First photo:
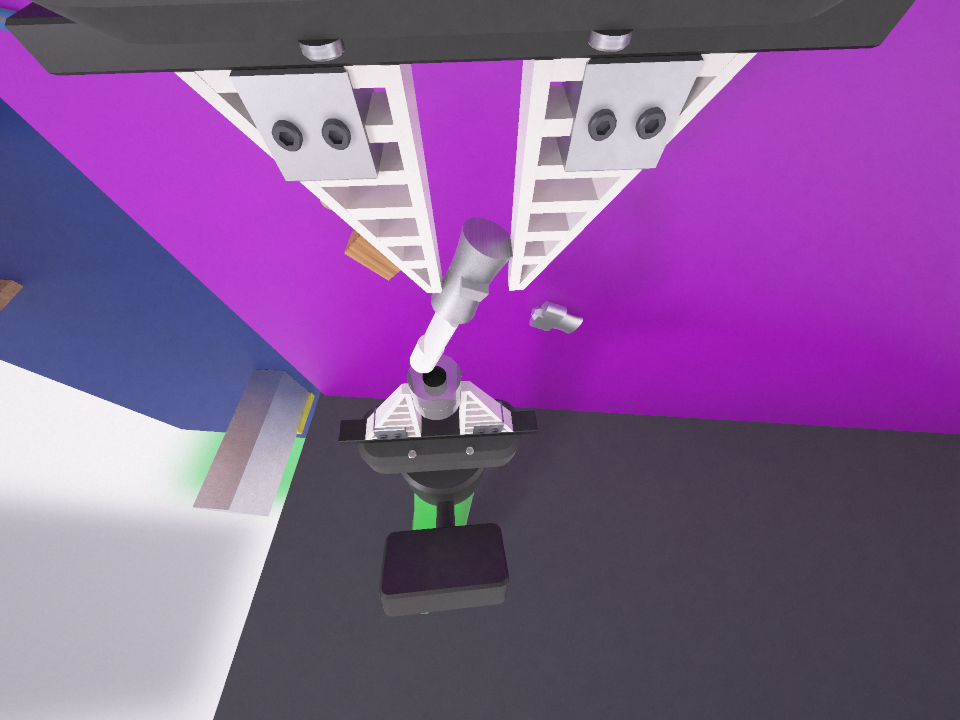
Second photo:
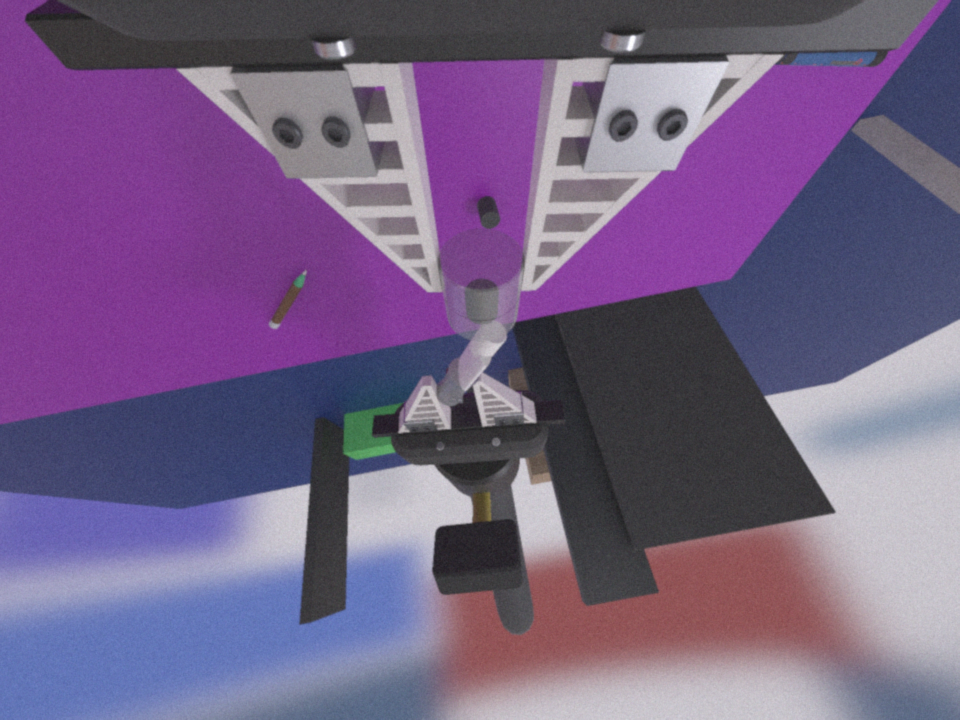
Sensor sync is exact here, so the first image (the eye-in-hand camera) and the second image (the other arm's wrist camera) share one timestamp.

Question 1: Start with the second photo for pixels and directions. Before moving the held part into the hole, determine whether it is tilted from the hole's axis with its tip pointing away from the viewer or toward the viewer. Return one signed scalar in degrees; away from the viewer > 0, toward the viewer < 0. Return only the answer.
-1
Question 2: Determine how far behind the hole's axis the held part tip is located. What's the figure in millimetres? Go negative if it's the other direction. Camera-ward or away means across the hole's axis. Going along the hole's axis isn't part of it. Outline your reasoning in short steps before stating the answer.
The second photo: tip at (494, 331), hole at (482, 311)
The first photo: tip at (422, 362), hole at (434, 376)
Let g be the gap along the axis, d the offset away from the second photo's camera, and s the offset to the right in the second photo
s ≈ 4.3 mm
In the second photo it looks 7.2 mm out along the axis: 0.6 g - 0.8 d + 0.03 s = 7.2
In the first photo it looks 6.0 mm out along the axis: 0.45 g + 0.89 d + 0.06 s = 6.0
Solving: g = 12.2 mm, d = 0.3 mm
Answer: 0.3
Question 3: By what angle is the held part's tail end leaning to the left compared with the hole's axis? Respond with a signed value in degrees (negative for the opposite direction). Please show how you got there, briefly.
Tip at (494, 331)
50 mm back along its center line: (456, 382)
If it were straight, that would be at (492, 388)
The difference has a component of 35.6 px to the left
At about 2.06 px/mm, that's 35.6 / 2.06 = 17.3 mm
Its tail end leans asin(17.3 / 50) = 20° that way, so its tip points to the right
Answer: 20
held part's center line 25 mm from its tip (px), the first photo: (441, 326)
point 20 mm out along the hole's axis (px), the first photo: (431, 352)
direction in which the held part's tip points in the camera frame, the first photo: [-0.40, 0.50, 0.77]
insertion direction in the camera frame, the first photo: [-0.06, 0.49, 0.87]
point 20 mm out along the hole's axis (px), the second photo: (482, 343)
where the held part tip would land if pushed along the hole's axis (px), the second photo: (495, 311)
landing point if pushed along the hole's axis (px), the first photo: (424, 376)
